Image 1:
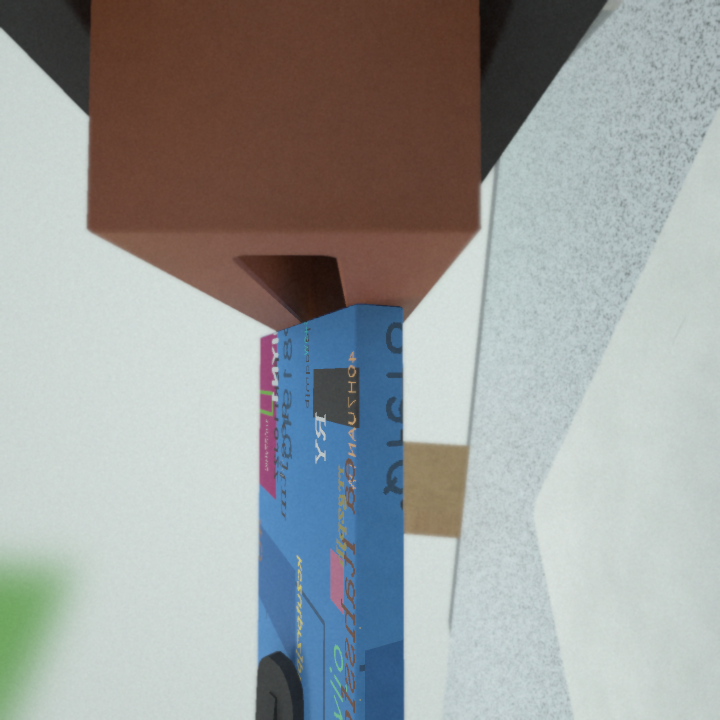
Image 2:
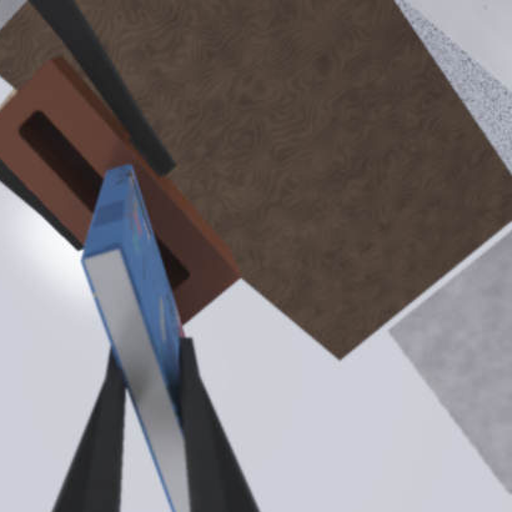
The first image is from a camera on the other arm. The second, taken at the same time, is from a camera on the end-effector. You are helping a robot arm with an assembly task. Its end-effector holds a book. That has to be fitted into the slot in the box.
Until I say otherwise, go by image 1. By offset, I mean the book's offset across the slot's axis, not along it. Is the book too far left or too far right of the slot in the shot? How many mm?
Left, 1.5 mm

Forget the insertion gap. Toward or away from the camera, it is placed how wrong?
Too far away from the camera

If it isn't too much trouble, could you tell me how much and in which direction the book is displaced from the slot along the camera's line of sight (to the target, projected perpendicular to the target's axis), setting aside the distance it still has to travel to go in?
29.7 mm away from the camera
